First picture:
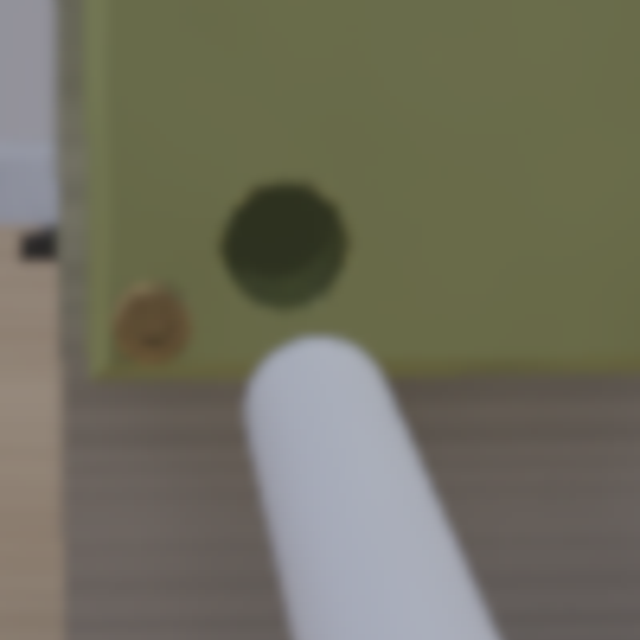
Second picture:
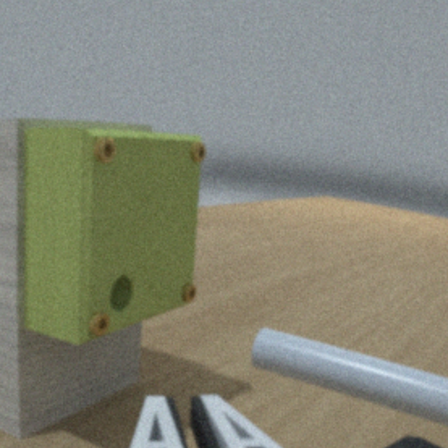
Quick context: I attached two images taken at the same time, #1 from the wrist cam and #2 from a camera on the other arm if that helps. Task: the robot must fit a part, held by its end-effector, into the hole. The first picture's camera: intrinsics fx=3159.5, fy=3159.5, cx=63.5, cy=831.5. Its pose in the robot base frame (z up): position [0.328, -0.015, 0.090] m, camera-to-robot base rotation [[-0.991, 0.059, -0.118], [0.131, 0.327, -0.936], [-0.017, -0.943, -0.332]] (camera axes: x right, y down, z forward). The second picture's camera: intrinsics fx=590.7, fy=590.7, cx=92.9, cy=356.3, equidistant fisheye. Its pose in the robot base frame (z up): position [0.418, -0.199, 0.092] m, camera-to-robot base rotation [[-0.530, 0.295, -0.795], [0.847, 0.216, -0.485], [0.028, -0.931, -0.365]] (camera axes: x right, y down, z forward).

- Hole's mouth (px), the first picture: (285, 247)
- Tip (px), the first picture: (317, 410)
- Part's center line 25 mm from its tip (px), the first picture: (343, 491)
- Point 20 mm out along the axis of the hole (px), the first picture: (299, 288)
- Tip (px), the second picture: (260, 347)
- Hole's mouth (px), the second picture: (122, 294)
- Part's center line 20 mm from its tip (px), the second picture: (334, 369)
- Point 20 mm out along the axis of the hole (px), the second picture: (182, 309)
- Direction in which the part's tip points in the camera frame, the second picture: [-0.77, -0.25, 0.59]
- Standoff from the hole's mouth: 44 mm
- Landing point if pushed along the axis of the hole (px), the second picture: (121, 310)
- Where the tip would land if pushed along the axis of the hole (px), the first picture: (282, 303)
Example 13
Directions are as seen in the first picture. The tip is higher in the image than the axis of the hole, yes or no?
No
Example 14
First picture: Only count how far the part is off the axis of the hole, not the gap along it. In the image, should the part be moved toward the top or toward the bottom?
Top
